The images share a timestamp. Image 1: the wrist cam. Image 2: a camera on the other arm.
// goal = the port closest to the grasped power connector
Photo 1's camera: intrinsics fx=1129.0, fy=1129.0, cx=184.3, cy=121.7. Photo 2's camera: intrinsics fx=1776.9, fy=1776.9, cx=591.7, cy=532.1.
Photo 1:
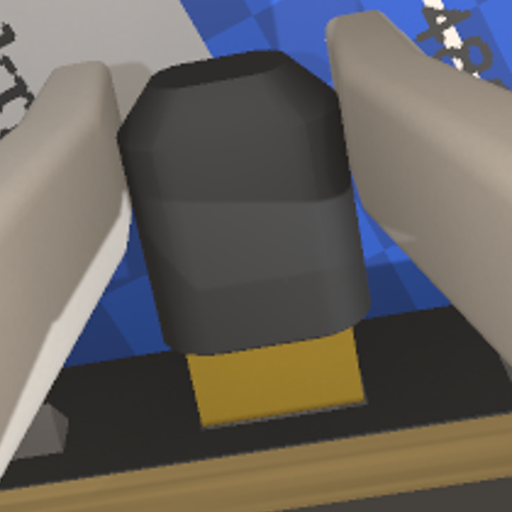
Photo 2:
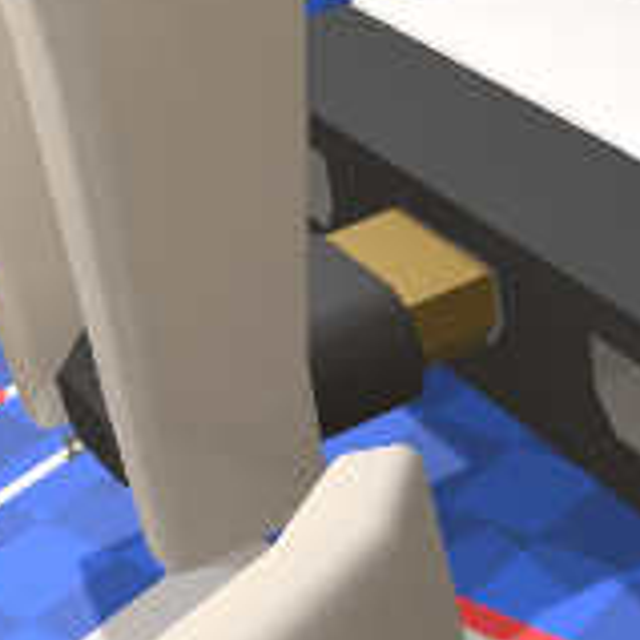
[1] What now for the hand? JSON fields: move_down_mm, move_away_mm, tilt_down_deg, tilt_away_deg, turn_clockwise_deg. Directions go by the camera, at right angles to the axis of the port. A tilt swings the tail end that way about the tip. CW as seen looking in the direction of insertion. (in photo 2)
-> {"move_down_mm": 0.2, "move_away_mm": 0.2, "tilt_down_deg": 0, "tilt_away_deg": 0, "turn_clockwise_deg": 0}
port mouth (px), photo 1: (280, 391)
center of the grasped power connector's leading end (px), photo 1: (280, 391)
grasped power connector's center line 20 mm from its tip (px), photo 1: (254, 259)
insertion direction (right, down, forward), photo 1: [0.19, 0.92, 0.35]
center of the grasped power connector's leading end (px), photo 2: (449, 278)
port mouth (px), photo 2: (450, 279)
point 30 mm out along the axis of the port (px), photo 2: (223, 374)
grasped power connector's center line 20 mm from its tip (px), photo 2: (301, 340)
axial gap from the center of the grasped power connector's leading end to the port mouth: 0.2 mm
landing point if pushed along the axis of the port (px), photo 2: (450, 277)
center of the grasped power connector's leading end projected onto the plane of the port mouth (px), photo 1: (280, 392)
